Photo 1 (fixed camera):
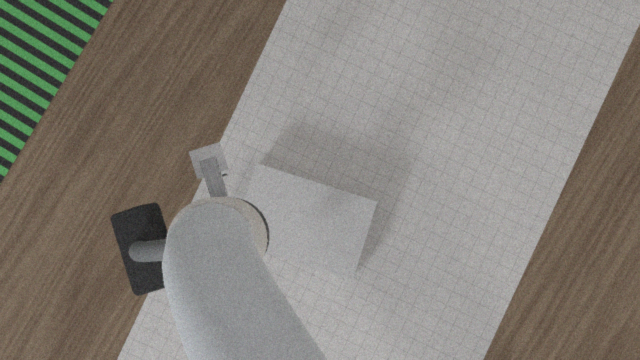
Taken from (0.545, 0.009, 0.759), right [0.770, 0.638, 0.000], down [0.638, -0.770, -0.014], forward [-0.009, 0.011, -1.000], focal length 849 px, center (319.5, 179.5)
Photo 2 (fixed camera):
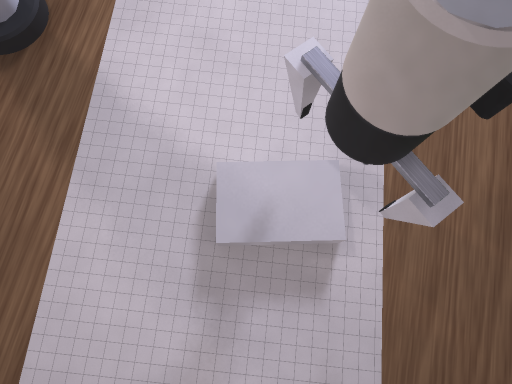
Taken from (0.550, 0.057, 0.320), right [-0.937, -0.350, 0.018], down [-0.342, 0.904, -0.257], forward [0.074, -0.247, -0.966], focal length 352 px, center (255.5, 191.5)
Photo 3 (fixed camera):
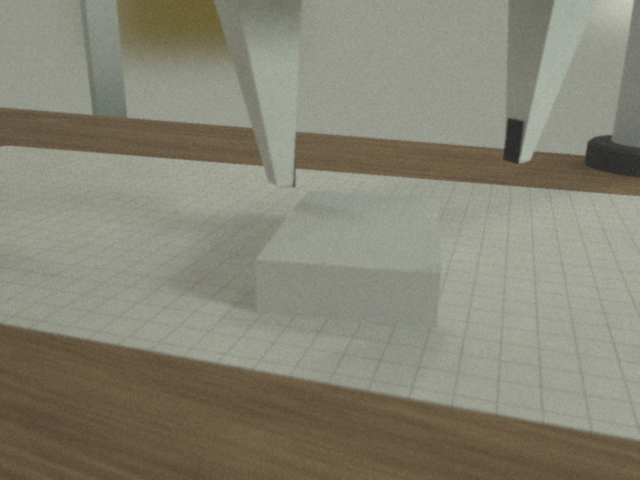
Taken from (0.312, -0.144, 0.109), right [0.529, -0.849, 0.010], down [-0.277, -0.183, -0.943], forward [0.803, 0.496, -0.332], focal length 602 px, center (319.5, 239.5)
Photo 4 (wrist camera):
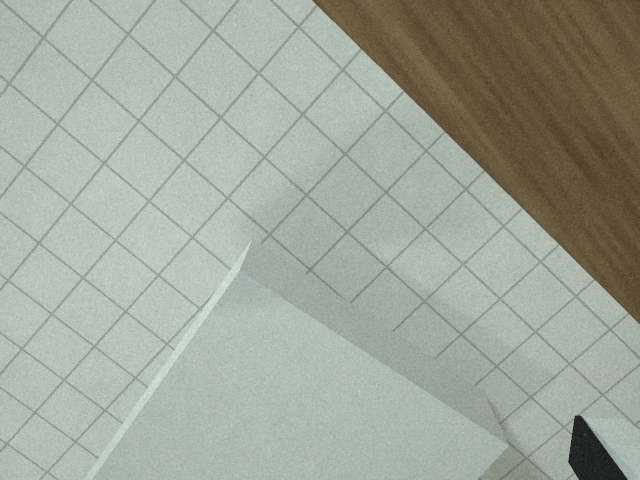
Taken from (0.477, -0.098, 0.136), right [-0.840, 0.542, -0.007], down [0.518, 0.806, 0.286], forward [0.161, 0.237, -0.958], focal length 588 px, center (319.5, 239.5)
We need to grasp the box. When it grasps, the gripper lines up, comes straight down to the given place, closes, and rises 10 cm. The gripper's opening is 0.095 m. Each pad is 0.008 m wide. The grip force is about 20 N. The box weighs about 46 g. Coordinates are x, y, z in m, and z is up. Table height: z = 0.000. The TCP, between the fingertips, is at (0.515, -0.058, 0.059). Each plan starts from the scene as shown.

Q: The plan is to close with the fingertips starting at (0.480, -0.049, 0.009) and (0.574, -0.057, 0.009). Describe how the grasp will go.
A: It slips out as the fingers close.

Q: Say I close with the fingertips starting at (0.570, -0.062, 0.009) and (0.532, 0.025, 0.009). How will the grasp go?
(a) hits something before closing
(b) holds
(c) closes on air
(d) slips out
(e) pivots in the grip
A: b

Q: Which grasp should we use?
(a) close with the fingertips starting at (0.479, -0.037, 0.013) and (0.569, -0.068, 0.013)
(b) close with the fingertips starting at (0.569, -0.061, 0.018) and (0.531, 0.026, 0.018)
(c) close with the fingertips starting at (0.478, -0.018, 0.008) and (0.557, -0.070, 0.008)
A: (b)

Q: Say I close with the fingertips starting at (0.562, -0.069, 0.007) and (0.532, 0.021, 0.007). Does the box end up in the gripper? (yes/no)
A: yes

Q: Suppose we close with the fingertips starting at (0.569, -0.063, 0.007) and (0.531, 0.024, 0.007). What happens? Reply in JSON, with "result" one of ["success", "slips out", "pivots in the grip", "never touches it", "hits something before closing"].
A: {"result": "success"}

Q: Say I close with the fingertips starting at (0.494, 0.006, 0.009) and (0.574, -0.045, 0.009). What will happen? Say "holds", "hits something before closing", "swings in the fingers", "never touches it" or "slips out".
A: hits something before closing
